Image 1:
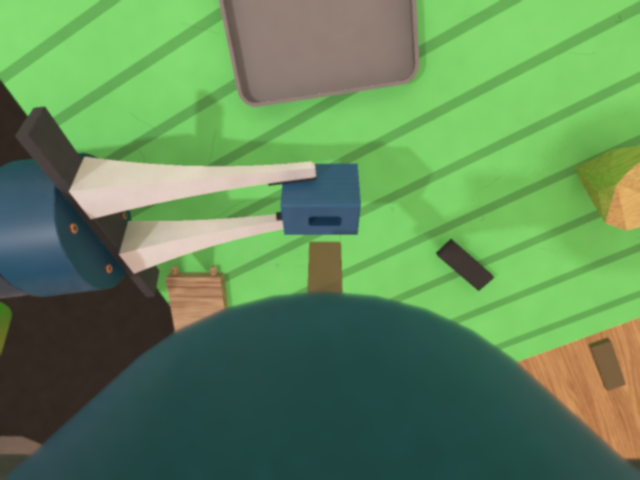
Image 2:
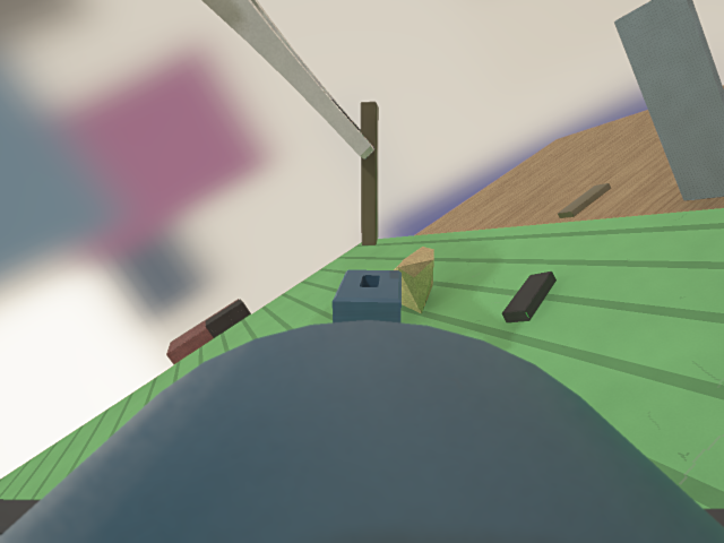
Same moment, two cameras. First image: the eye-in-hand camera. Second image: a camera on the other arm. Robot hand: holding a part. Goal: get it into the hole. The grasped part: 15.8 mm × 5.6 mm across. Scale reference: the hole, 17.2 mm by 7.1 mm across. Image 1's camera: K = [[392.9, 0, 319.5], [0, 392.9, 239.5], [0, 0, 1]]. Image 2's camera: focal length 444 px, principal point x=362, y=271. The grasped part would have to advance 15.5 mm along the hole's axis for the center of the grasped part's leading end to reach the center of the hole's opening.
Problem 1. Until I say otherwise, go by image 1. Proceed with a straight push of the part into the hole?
Yes. It's lined up and straight, so push it straight in.
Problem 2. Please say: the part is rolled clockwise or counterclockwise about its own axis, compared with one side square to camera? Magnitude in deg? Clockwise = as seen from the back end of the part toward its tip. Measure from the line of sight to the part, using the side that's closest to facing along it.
0°
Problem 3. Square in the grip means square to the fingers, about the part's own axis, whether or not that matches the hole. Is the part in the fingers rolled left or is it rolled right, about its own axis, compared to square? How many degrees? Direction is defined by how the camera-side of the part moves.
0°
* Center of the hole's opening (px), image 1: x=325, y=221
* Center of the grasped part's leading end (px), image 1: x=325, y=244
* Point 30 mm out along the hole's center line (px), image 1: x=325, y=268
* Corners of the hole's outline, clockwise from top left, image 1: x=308, y=216, x=341, y=216, x=341, y=225, x=308, y=225
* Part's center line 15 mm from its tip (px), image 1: x=325, y=269
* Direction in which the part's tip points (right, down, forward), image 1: [0.01, -0.77, 0.63]
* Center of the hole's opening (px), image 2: x=370, y=280
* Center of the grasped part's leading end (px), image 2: x=370, y=241
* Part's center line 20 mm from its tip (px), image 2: x=370, y=188
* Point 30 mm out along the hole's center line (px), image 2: x=370, y=203
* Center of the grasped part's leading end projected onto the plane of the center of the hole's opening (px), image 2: x=370, y=280
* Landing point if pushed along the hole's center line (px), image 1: x=325, y=221
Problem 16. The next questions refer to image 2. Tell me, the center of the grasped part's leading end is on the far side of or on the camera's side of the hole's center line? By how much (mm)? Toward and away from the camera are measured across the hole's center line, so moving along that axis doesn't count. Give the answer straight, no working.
0.0 mm
